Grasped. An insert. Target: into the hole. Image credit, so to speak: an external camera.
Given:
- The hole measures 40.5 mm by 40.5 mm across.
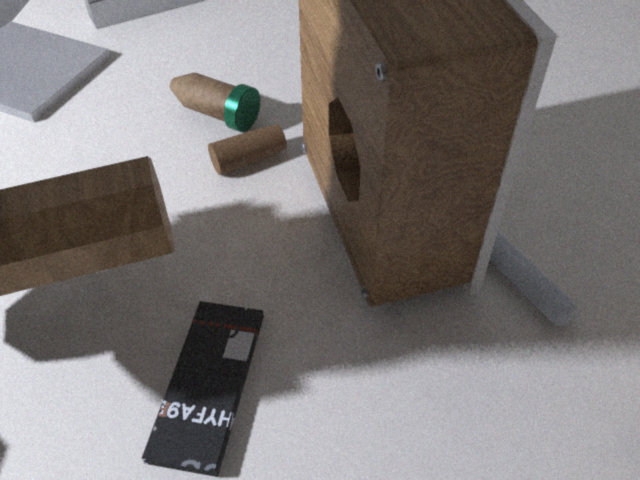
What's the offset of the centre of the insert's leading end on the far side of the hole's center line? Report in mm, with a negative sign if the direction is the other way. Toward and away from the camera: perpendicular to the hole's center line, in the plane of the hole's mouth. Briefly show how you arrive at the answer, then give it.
Tip at [161, 204], hole at [343, 151]
Gap along the axis ≈ 72.9 mm
Pushed straight in, it lands at [340, 168]
Its miss has a component of 6.3 px further from the camera
Scale that way ≈ 0.59 px/mm
Offset = 6.3 / 0.59 = 10.7 mm
Final answer: 10.7
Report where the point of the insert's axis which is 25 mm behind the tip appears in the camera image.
[97, 220]
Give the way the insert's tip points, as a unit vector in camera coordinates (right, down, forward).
[0.96, -0.25, 0.15]
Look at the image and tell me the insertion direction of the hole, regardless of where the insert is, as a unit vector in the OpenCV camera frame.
[0.96, -0.22, 0.18]
